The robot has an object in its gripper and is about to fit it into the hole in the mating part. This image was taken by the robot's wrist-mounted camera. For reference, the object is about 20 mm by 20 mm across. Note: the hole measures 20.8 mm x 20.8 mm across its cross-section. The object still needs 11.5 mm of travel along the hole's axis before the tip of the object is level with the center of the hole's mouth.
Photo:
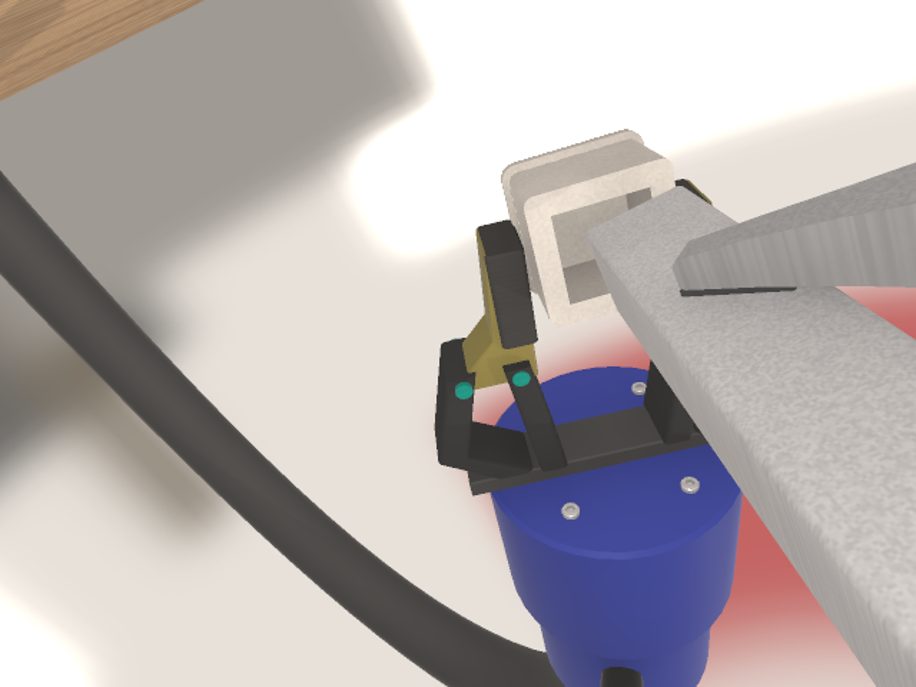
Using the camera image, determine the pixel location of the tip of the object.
(650, 252)
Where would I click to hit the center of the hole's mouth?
(608, 248)
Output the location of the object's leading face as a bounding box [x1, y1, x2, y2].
[583, 182, 713, 316]
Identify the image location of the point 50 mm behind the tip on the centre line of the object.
(783, 388)
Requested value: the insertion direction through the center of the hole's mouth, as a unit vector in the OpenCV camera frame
[-0.07, -0.46, 0.88]
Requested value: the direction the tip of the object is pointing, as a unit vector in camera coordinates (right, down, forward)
[-0.07, -0.46, 0.88]
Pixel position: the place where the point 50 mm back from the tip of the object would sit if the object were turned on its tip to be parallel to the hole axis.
(783, 388)
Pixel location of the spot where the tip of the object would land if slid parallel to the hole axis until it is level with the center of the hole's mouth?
(631, 234)
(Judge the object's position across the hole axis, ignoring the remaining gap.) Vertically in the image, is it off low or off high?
High
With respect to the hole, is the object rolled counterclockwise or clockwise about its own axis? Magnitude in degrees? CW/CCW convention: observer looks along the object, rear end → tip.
Counterclockwise, 11 degrees
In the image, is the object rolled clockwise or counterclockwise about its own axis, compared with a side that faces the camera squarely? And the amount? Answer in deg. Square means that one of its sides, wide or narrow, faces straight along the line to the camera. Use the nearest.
Clockwise, 20 degrees
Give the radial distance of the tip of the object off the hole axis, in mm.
5.5 mm
